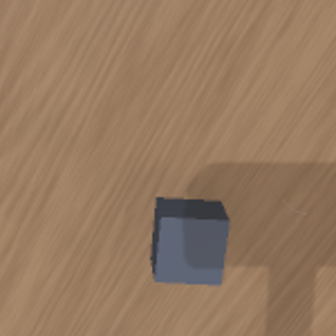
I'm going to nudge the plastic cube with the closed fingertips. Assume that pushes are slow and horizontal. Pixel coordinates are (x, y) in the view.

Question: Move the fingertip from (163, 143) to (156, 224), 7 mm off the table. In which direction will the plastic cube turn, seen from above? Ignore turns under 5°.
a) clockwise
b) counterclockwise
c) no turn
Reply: b
